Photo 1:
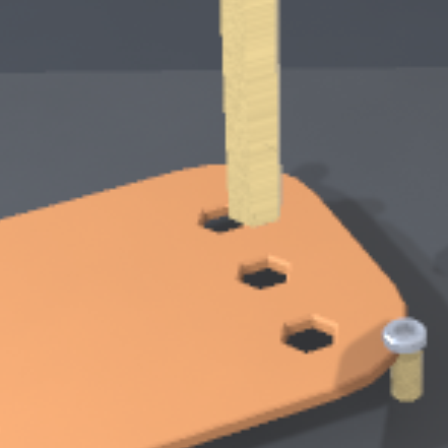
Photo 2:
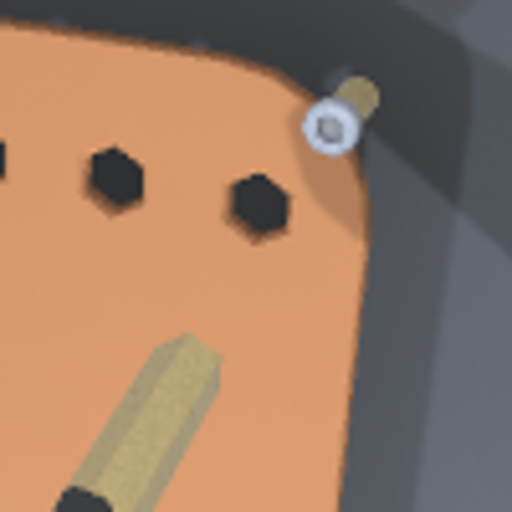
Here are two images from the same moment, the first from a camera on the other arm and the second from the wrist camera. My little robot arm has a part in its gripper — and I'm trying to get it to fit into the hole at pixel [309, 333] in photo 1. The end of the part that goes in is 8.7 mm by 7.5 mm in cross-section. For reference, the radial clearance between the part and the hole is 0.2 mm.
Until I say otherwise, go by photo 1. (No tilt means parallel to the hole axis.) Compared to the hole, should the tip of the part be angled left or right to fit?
Right.
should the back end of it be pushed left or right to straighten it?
left
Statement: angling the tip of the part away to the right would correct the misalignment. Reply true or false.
true
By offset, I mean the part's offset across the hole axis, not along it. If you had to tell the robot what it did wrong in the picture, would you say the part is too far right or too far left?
I'd say it's too far left.
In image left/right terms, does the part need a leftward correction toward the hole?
No
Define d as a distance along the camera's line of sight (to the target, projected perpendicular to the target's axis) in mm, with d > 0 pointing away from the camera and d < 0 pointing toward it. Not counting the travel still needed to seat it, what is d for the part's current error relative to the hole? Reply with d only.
-4.4
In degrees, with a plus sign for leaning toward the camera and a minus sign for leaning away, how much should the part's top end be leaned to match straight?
-4°
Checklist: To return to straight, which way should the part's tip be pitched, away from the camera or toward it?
The tip should be pitched 4° toward the camera.
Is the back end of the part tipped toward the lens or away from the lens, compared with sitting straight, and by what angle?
Toward the lens, 4°
